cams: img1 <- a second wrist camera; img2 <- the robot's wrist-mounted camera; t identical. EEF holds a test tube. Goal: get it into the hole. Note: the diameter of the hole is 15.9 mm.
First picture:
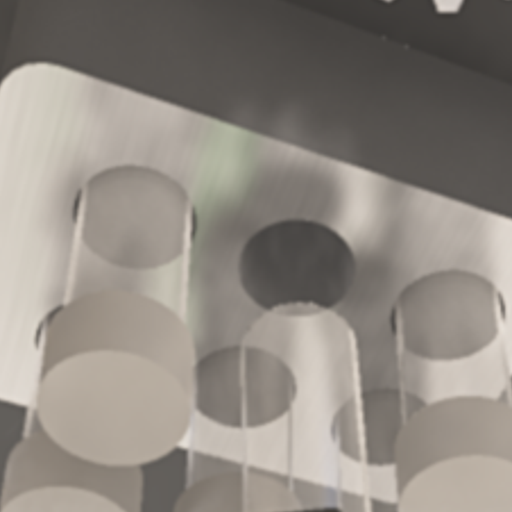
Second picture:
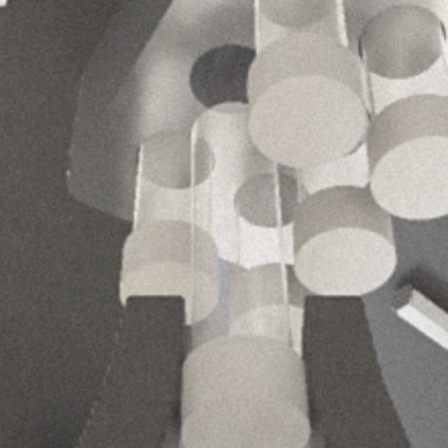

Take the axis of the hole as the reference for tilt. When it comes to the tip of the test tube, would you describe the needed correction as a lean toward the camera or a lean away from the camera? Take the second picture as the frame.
Toward
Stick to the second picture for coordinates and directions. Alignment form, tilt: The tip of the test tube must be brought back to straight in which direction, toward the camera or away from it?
The tip must be brought back 1.5° toward the camera.
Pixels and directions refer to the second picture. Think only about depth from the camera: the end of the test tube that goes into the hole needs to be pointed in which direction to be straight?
Toward the camera
